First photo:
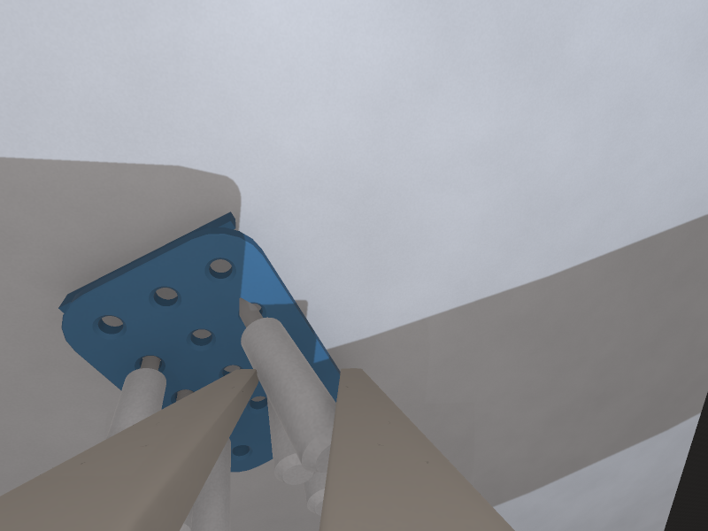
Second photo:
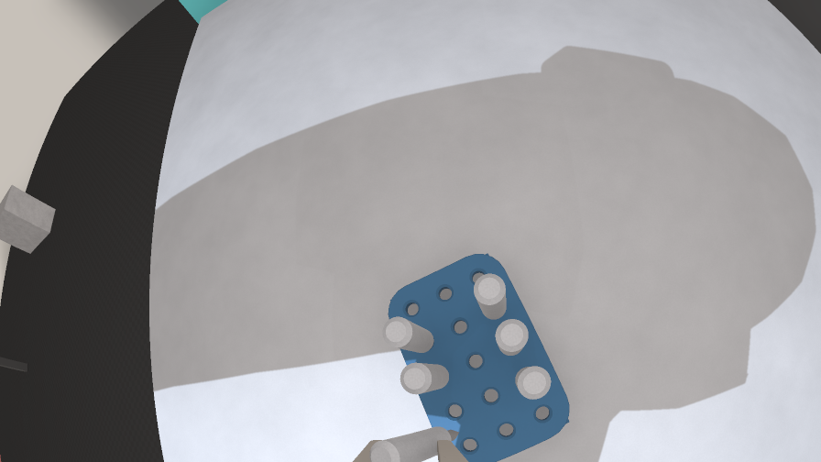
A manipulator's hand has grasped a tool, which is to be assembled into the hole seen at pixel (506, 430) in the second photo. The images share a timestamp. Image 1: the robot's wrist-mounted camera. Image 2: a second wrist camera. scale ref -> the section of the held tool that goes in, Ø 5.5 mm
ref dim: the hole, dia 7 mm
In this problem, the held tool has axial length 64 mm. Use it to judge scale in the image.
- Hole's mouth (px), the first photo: (165, 299)
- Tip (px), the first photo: (240, 298)
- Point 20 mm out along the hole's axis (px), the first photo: (154, 338)
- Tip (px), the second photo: (458, 432)
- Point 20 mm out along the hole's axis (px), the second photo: (506, 438)
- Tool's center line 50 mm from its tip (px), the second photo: (403, 451)
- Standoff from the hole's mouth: 5.3 mm
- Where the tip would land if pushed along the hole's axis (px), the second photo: (459, 430)
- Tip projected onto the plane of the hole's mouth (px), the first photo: (240, 290)
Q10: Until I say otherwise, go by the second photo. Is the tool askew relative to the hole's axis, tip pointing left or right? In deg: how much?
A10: Right, 15°
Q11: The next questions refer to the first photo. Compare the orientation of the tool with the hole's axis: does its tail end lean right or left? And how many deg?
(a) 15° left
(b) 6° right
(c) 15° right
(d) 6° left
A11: c
